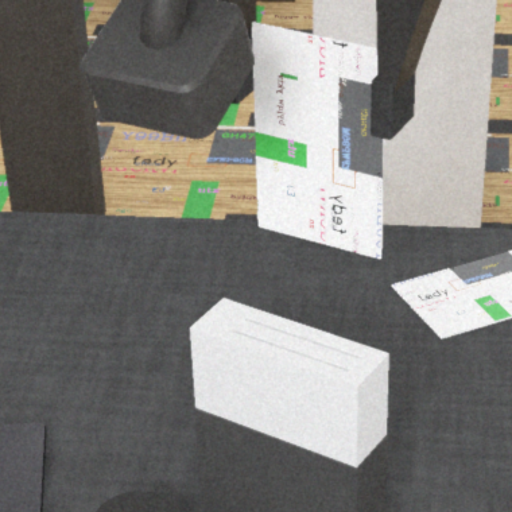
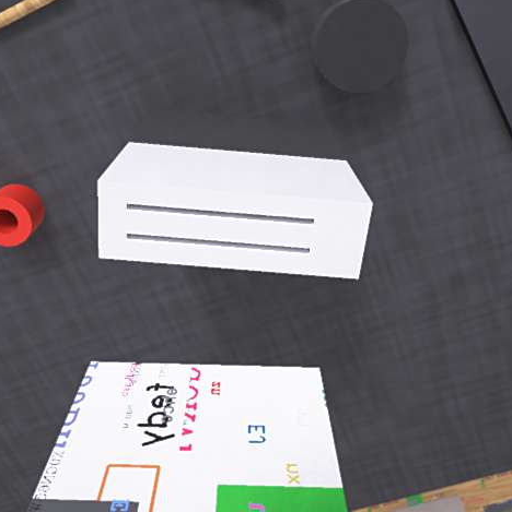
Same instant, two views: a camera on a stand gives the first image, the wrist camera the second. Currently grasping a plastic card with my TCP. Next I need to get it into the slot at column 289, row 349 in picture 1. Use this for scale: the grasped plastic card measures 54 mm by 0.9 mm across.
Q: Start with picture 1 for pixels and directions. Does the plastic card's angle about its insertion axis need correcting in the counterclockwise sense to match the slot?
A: No.
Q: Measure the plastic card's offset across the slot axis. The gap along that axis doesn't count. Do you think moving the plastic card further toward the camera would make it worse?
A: No
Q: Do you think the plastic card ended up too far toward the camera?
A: No
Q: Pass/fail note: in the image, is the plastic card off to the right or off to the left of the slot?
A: Off to the right
